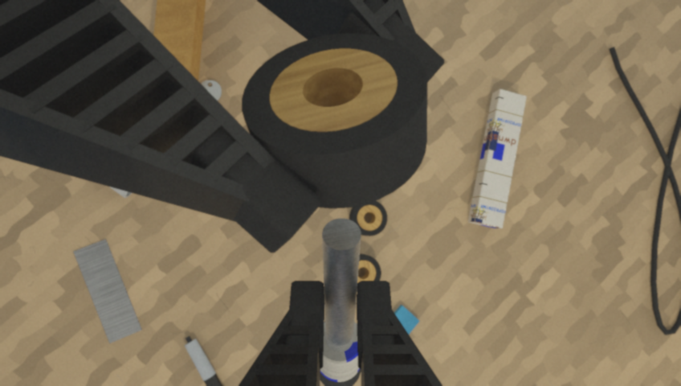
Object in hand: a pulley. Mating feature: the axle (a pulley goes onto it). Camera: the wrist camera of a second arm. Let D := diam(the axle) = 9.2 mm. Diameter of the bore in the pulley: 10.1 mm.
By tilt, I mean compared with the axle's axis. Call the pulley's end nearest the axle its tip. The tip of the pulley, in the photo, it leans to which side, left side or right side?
right

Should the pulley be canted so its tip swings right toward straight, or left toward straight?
Left
